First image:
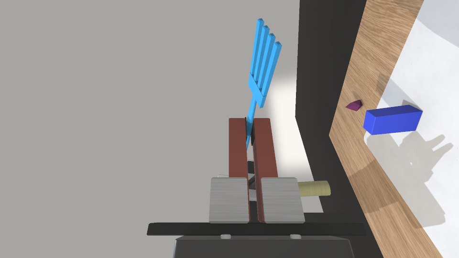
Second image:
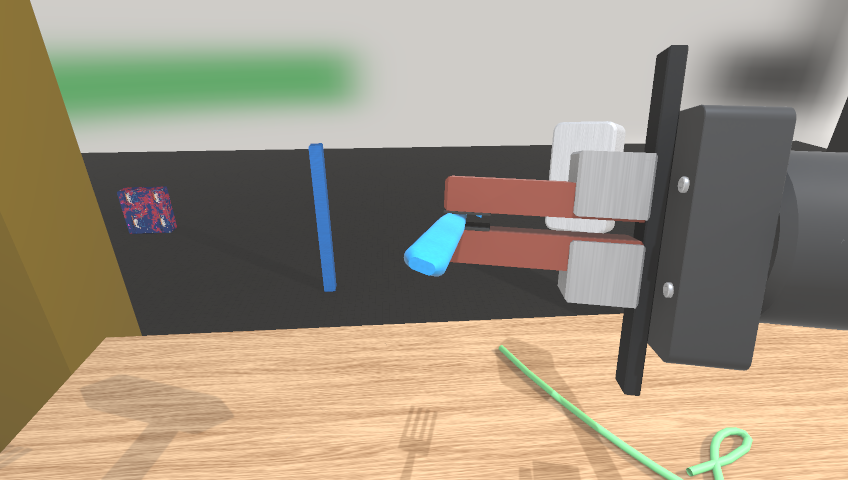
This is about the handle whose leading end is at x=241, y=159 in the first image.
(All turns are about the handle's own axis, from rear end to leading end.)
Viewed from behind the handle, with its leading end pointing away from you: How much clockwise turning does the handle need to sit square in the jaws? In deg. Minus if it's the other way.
18
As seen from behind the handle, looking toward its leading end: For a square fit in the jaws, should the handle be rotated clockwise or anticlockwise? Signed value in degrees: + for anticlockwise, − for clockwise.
-18
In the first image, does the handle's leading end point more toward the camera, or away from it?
Away
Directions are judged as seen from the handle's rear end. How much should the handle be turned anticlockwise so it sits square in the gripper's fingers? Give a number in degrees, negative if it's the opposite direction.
-18
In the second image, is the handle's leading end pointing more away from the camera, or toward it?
Toward
